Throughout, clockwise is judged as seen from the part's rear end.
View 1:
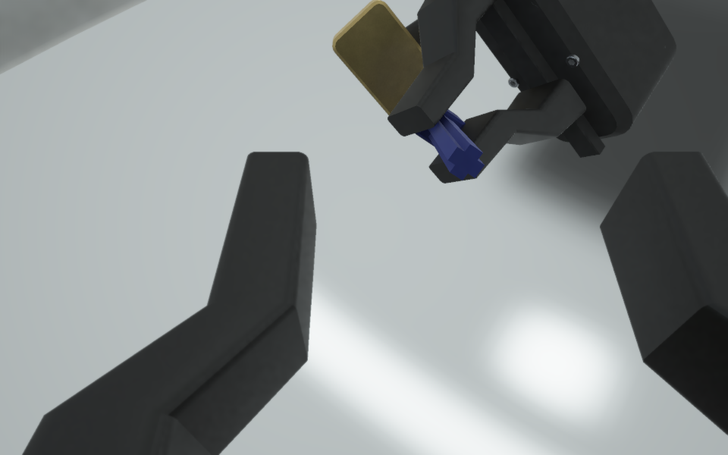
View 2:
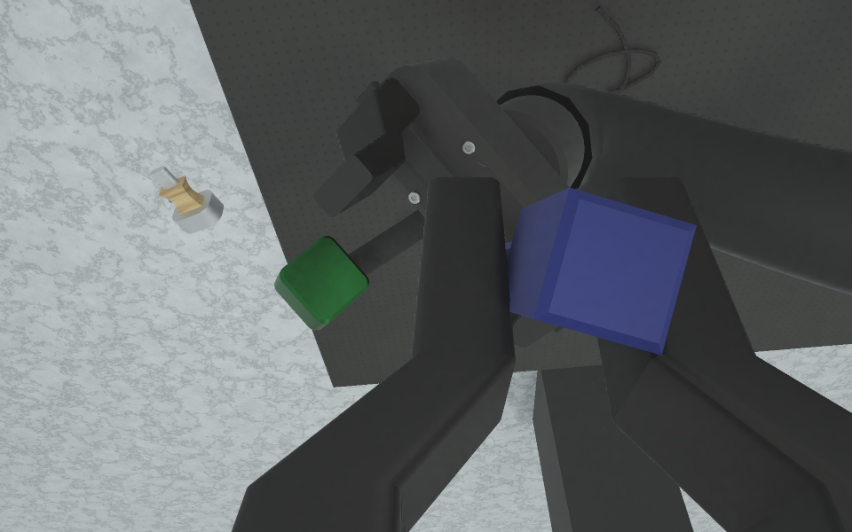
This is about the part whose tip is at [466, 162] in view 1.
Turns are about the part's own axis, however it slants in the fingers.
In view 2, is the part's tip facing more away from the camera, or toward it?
away

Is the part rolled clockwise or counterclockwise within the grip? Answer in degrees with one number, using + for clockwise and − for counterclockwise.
16
